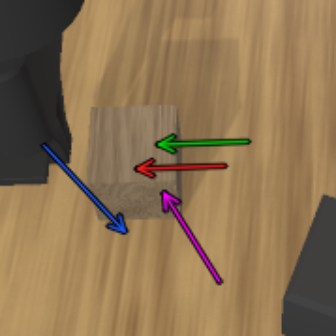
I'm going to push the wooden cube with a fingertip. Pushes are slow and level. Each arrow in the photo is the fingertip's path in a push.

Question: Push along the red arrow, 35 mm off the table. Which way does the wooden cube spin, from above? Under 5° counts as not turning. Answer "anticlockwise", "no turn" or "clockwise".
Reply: clockwise
